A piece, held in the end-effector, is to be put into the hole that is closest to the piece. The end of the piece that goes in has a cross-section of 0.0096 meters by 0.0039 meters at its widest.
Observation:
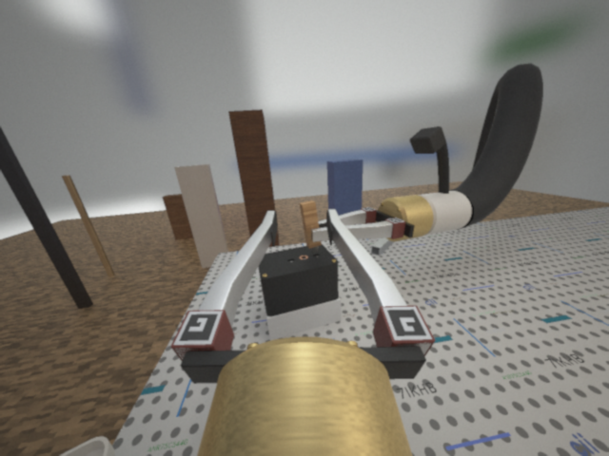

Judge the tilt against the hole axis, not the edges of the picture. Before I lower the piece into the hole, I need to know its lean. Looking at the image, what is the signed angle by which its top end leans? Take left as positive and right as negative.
5.2°
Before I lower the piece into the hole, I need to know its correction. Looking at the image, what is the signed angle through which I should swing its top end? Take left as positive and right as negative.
-5.2°
